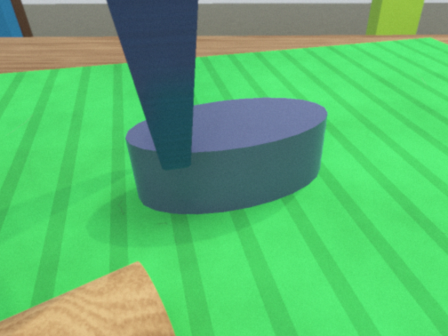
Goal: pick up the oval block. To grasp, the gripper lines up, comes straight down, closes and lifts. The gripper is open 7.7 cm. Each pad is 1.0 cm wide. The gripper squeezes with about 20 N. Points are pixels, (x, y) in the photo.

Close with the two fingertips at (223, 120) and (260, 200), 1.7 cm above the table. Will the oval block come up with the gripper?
Yes.
